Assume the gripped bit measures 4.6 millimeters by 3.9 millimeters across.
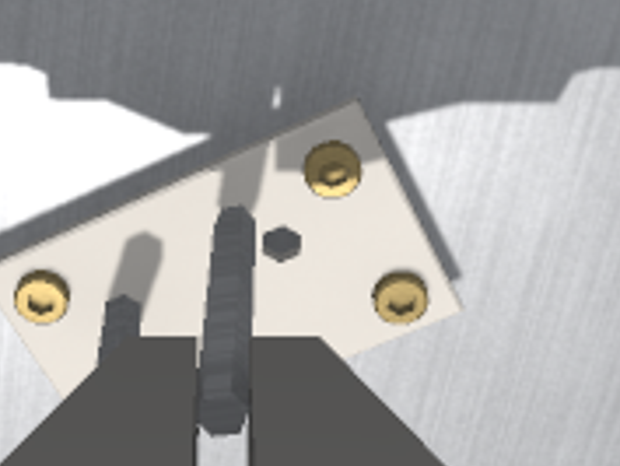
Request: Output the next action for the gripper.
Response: Swing the gripped bit's tail end 5° to the far side, pivoting on its tip. Turn it 16° counterclockwise, as seen from its tail end. Shift the gripped bit 5 mm right and 5 mm to the far side. Then guide it straight in.
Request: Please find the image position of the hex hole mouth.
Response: (281, 244)
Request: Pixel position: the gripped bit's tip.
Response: (235, 222)
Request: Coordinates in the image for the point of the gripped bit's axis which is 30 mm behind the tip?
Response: (224, 376)
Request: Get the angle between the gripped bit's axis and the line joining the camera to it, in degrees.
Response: 25°
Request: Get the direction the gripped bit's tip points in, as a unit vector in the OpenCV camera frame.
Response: [0.04, -0.34, 0.94]
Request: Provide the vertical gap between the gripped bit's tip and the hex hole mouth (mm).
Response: 3 mm
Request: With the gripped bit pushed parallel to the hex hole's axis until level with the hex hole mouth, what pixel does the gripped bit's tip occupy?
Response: (234, 209)
